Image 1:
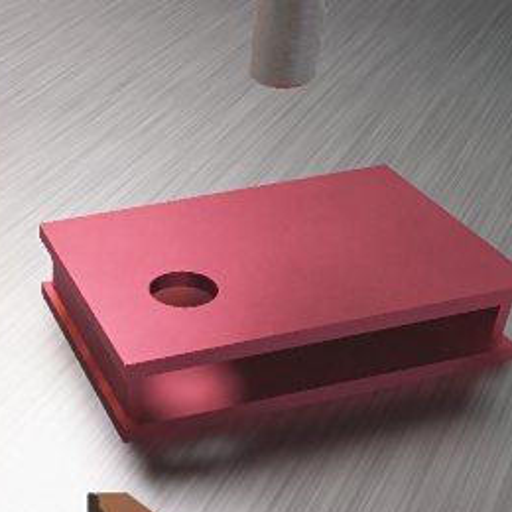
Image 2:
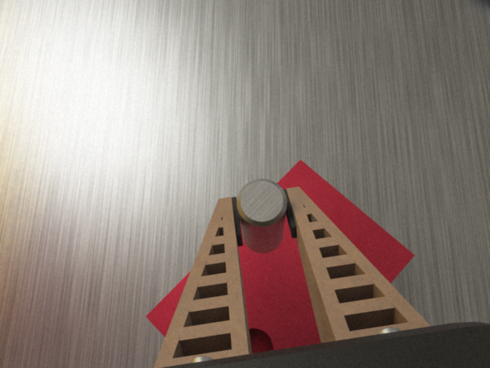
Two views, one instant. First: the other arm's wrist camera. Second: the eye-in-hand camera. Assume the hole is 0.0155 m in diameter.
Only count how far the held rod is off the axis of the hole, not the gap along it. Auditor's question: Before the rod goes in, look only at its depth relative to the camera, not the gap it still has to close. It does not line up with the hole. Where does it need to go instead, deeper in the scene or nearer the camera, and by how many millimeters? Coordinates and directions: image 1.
Nearer the camera, 34 mm
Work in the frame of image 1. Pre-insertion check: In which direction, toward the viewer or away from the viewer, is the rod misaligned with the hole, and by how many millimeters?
Away from the viewer, 34 mm
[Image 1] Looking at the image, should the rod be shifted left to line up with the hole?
Yes
